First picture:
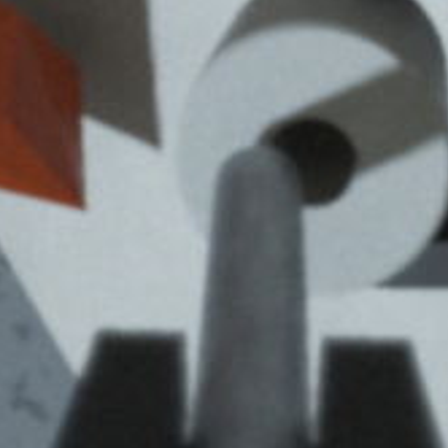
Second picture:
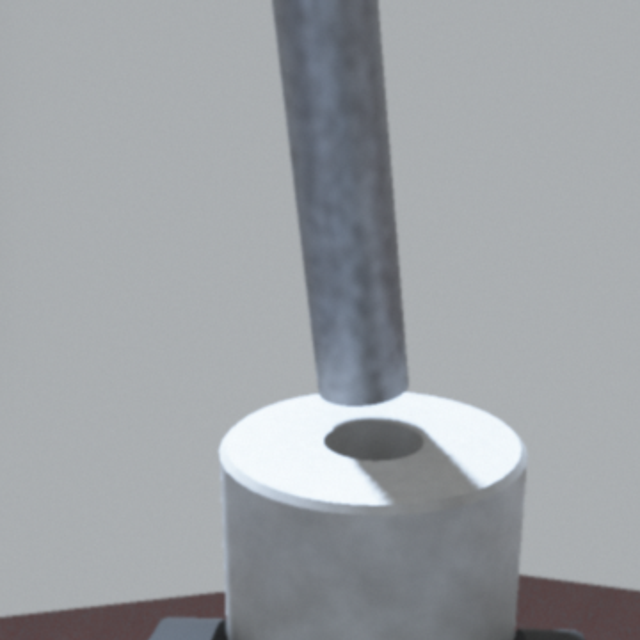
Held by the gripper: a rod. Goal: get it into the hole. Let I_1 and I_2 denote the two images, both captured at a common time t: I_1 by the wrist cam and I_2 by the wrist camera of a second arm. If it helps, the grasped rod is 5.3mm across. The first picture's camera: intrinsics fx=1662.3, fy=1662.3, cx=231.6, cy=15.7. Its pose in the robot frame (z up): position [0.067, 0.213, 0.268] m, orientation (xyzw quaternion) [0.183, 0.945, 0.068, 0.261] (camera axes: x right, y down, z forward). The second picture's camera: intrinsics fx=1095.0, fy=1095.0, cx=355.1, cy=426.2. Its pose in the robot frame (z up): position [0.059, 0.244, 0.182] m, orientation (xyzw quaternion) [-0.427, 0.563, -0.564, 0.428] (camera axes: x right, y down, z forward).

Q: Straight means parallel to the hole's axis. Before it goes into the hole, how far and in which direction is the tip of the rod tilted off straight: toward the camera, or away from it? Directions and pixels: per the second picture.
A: 4° away from the camera
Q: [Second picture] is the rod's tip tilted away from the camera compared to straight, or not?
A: yes
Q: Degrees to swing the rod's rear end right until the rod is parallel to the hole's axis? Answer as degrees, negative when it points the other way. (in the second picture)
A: 6
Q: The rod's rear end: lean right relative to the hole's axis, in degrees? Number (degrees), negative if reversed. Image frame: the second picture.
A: -6
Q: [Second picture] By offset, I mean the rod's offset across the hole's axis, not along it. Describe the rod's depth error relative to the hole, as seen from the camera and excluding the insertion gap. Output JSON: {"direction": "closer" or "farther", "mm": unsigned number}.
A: {"direction": "farther", "mm": 3}
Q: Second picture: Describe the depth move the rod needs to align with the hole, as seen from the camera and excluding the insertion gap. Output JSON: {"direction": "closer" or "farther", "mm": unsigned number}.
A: {"direction": "closer", "mm": 3}
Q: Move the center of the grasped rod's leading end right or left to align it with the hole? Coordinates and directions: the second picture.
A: Right
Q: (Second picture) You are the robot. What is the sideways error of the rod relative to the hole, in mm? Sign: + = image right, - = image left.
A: -1 mm
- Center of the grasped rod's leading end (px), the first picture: (258, 187)
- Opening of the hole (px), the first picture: (311, 163)
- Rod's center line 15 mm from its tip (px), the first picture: (255, 296)
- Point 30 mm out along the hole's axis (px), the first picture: (265, 348)
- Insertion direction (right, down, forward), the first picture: [0.11, -0.18, 0.98]
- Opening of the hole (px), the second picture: (373, 440)
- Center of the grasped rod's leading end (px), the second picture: (363, 387)
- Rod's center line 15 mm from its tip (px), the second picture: (337, 128)
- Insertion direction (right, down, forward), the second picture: [-0.01, 0.93, 0.37]
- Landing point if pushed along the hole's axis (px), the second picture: (363, 420)
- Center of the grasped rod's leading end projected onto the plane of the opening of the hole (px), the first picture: (261, 178)
